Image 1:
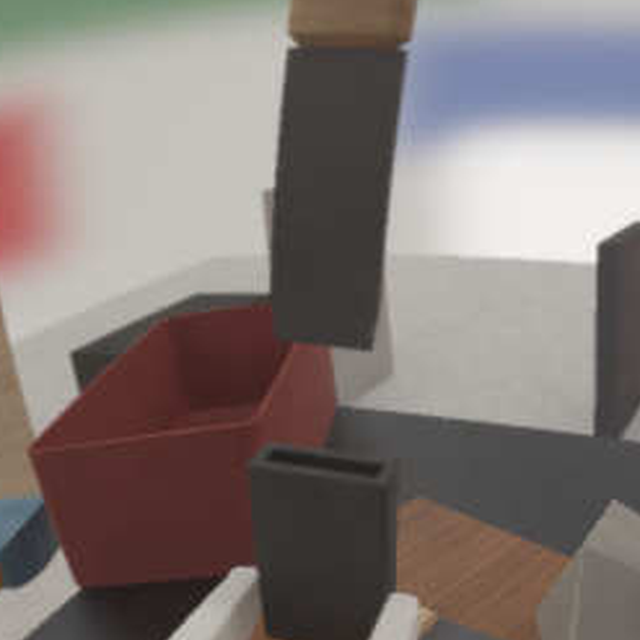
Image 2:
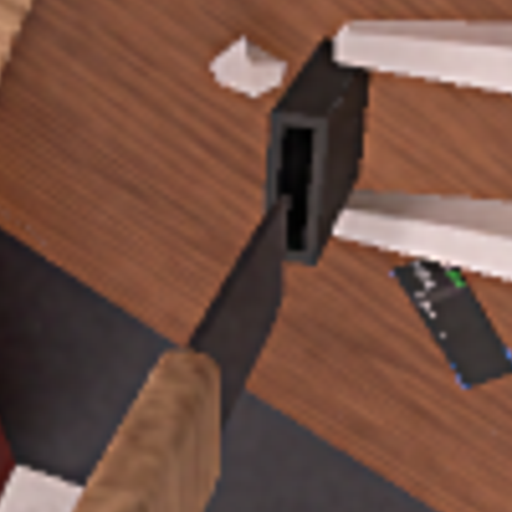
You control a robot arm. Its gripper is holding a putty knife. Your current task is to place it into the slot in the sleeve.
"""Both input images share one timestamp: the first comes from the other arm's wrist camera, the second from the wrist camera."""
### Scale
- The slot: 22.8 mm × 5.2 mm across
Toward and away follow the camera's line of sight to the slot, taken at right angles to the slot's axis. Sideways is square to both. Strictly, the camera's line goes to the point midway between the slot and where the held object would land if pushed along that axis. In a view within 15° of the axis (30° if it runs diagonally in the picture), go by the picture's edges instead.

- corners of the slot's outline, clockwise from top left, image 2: (283, 125), (313, 130), (303, 252), (274, 248)
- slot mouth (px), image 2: (293, 190)
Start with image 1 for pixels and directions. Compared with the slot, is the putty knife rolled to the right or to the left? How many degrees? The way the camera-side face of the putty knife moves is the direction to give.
right, 1 degree
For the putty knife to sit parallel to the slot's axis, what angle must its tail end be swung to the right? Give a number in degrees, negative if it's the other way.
0
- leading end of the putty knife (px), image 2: (283, 246)
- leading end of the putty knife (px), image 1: (323, 345)
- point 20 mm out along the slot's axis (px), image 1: (323, 360)
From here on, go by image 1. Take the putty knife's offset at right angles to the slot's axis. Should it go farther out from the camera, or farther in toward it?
Farther out from the camera, 4.0 mm.
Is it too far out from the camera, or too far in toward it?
Too far in toward the camera, 4.0 mm.
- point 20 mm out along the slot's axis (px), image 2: (265, 239)
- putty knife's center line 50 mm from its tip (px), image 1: (347, 41)
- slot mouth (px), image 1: (322, 461)
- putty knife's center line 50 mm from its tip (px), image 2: (192, 414)
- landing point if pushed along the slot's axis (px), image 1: (322, 472)
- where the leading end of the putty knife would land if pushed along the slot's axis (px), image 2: (315, 186)
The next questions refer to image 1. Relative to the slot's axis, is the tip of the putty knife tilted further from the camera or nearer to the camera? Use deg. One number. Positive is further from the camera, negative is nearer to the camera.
-1
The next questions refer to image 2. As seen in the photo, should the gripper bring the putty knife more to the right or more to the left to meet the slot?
It should bring it more to the left.
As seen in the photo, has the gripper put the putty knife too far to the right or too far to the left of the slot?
It has put it too far to the right.
